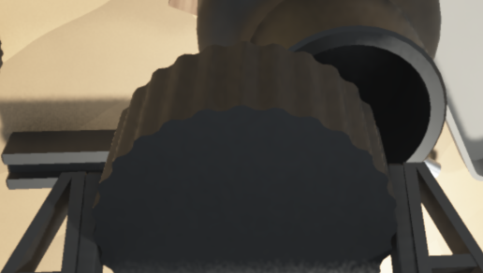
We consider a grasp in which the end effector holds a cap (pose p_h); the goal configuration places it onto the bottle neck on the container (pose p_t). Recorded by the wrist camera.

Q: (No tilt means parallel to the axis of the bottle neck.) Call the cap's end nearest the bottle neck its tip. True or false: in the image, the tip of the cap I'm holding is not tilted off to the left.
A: True
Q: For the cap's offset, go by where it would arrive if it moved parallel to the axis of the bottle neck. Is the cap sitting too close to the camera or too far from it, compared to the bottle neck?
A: Too close
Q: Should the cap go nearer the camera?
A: No
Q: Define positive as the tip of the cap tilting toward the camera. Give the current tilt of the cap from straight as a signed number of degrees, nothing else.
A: 2.6
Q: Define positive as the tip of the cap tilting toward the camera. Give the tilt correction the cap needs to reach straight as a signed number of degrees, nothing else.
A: -2.6
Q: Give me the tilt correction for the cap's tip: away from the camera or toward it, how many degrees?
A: Away from the camera, 2.6°
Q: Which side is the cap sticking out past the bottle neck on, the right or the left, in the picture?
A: left
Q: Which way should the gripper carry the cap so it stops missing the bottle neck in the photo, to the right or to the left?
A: It should carry it to the right.
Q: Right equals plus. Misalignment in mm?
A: -16.8 mm
